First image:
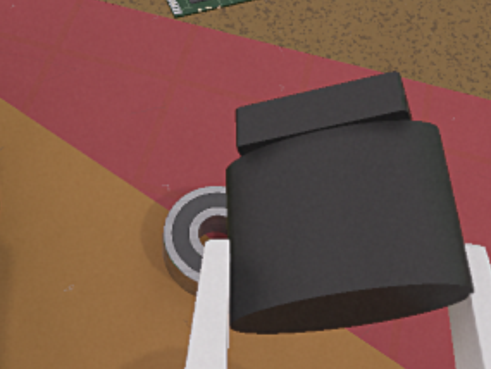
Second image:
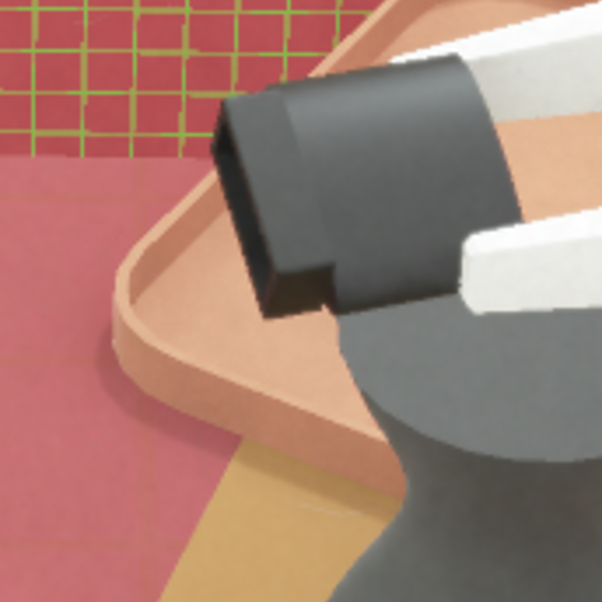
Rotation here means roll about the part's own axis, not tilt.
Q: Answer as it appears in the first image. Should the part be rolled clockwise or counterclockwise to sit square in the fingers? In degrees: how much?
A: Clockwise, 19.0 deg
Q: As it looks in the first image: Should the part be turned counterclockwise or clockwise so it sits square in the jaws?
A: Clockwise
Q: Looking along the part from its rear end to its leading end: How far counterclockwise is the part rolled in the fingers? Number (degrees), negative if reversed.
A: +19.0
